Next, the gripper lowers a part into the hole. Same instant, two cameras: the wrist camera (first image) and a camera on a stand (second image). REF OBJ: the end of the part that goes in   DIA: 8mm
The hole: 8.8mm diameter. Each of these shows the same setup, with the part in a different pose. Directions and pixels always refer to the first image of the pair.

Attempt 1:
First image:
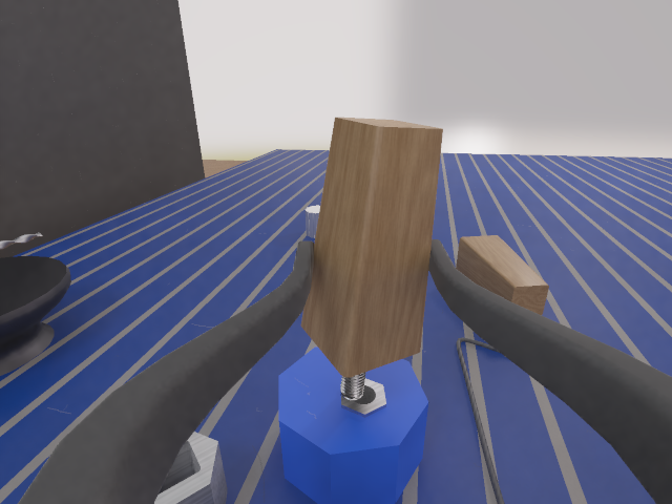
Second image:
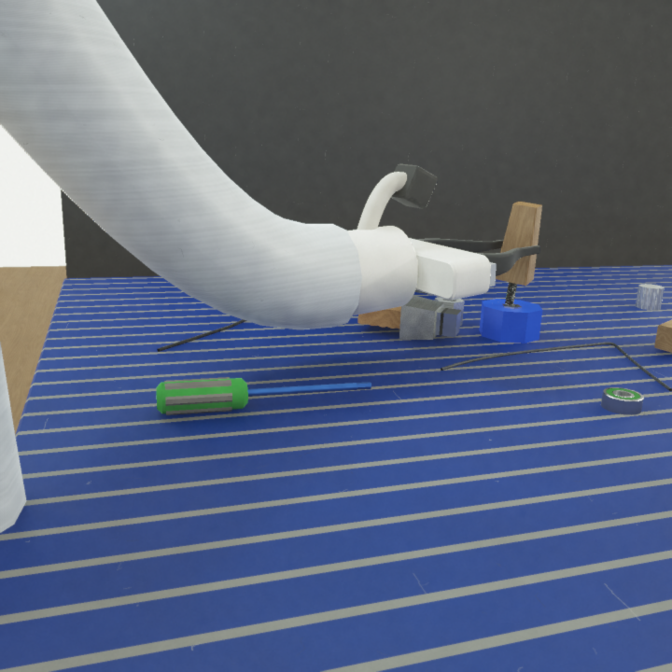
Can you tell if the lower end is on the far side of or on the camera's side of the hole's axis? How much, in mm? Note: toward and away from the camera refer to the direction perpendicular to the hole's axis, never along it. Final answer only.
0 mm
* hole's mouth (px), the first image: (363, 394)
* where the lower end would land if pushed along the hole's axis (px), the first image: (351, 393)

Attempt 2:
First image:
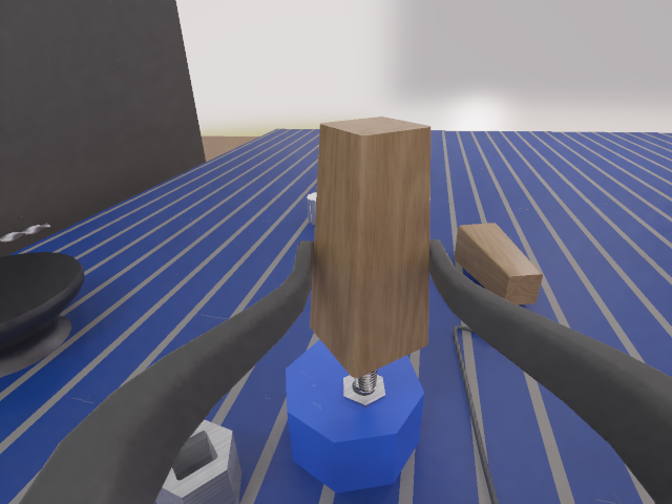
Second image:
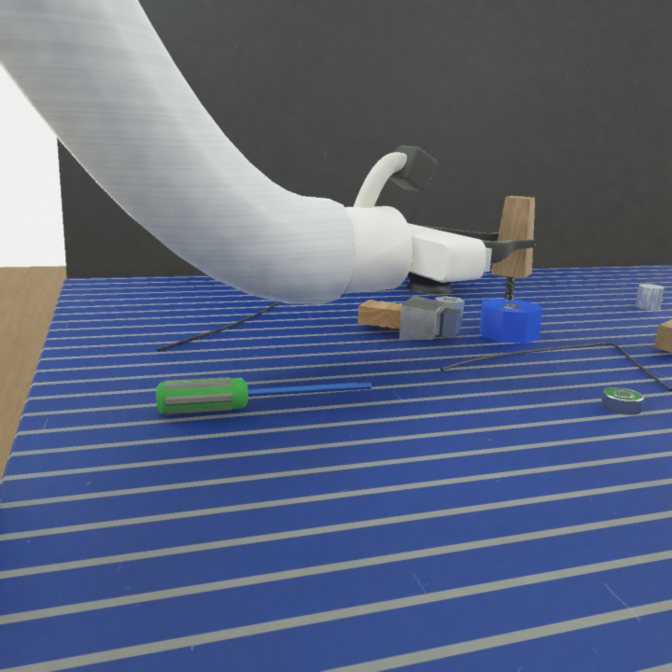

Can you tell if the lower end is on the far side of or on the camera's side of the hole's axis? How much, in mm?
camera's side, 5 mm
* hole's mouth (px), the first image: (363, 386)
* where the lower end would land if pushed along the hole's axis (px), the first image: (365, 396)

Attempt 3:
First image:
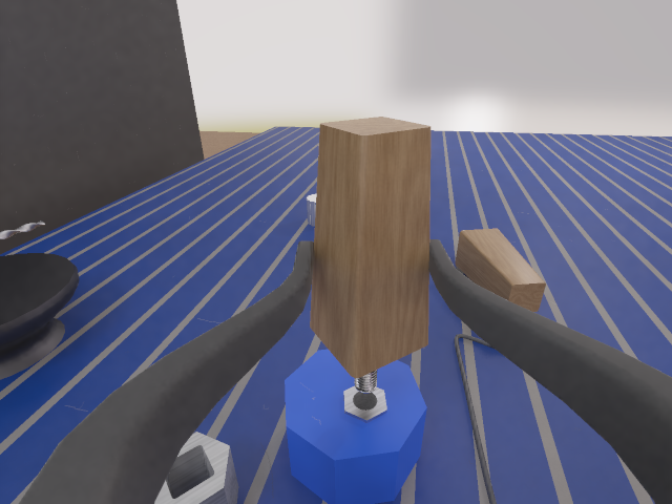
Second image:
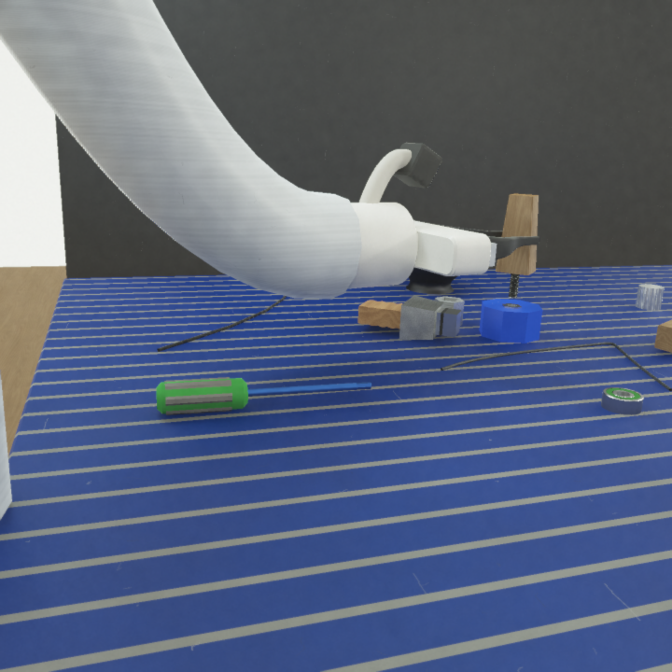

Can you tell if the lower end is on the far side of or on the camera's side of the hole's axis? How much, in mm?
0 mm
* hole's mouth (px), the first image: (365, 400)
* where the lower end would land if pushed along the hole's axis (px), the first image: (365, 400)
